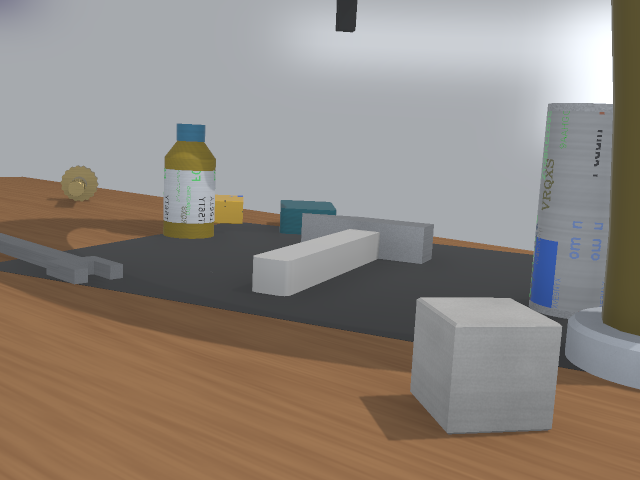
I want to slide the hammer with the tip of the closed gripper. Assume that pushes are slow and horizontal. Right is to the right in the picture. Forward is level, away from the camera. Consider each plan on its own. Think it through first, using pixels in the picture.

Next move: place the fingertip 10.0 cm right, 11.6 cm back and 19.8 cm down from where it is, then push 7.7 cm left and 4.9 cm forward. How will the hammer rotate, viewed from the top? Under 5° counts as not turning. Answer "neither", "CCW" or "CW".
Center of mass: (371, 239)
Path: (453, 255) to (361, 242)
Looking along the push, its line passes 1.1 cm right of the center of mass.
Pushing on the right turns it counterclockwise.
Answer: CCW

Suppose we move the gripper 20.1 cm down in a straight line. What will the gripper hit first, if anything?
Path of the gripper's tip: (345, 30) to (334, 233)
Height above the table: 20.8 cm to 0.7 cm
Nothing is in the way.
Answer: Nothing

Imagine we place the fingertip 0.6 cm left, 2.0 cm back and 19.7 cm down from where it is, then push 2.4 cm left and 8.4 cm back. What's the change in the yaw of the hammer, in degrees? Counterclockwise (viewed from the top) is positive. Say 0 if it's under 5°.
Center of mass: (371, 239)
Path: (329, 232) to (302, 244)
Looking along the push, its line passes 5.3 cm right of the center of mass.
Pushing on the right turns it counterclockwise.
Answer: 46

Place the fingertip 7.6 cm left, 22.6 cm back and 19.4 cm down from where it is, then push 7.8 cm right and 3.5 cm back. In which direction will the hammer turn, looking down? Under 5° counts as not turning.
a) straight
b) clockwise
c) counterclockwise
Center of mass: (371, 239)
Path: (234, 262) to (347, 278)
Looking along the push, its line passes 17.2 cm right of the center of mass.
Pushing on the right turns it counterclockwise.
Answer: c

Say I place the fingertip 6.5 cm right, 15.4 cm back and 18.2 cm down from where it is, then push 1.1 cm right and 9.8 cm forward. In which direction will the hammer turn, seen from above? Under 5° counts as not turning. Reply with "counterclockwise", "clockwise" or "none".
Center of mass: (371, 239)
Path: (421, 240) to (418, 225)
Looking along the push, its line passes 4.2 cm right of the center of mass.
Pushing on the right turns it counterclockwise.
Answer: counterclockwise
